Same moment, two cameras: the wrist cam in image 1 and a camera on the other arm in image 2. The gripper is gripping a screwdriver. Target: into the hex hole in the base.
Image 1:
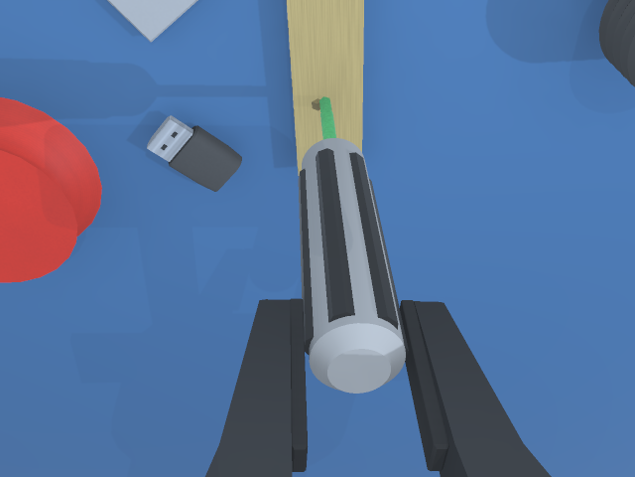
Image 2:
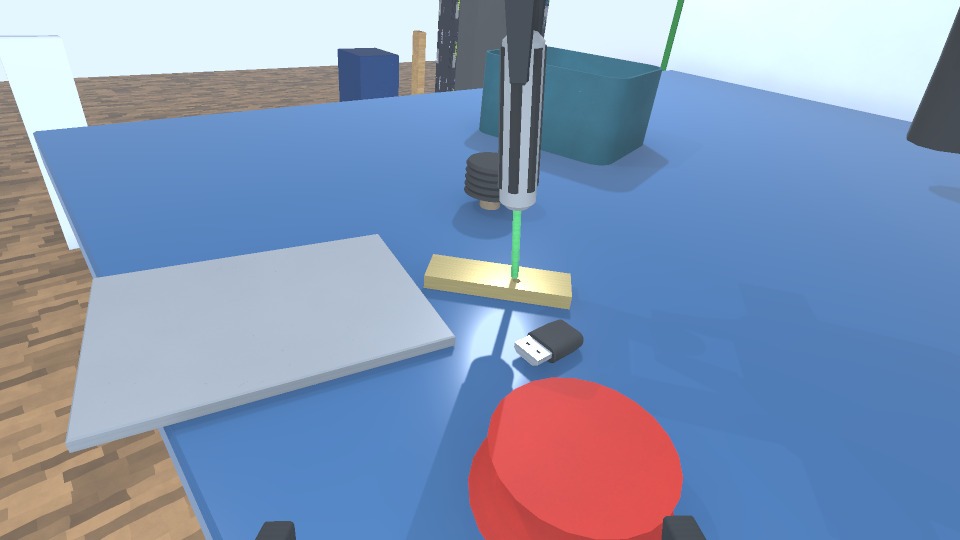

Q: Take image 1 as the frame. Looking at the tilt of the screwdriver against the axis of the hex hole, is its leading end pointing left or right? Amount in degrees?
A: 1.3° right
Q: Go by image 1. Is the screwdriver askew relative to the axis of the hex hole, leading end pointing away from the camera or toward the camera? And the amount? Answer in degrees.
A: 5.6° away
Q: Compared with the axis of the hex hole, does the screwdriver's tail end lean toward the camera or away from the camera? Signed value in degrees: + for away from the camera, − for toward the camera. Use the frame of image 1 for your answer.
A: -5.6
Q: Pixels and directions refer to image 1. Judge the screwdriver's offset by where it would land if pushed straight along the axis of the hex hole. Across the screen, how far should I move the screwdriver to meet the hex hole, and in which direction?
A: 2 mm to the left
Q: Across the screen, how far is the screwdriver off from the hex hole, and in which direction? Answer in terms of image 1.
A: 2 mm to the right
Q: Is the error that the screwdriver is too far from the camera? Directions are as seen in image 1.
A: No
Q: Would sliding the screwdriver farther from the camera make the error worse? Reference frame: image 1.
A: No
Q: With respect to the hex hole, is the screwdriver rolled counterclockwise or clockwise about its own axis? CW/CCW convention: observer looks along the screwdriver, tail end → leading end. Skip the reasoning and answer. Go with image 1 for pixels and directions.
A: Counterclockwise
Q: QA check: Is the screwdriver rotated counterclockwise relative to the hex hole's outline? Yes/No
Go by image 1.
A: Yes
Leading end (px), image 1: [325, 101]
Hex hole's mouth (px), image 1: [317, 104]
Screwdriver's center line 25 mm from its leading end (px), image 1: [329, 136]
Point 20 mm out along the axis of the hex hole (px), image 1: [323, 137]
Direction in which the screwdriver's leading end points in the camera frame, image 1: [-0.05, -0.58, 0.81]
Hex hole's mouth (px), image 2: [516, 280]
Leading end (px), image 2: [514, 276]
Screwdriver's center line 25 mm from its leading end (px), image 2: [516, 233]
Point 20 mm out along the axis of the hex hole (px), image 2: [521, 246]
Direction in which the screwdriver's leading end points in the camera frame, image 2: [0.01, 0.85, 0.52]
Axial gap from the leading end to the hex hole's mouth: 1 mm
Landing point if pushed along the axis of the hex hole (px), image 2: [514, 277]
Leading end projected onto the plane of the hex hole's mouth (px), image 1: [325, 100]
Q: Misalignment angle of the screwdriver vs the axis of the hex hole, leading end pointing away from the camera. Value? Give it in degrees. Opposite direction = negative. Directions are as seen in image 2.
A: 2.1
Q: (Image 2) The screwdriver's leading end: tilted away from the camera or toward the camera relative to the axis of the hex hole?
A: Away
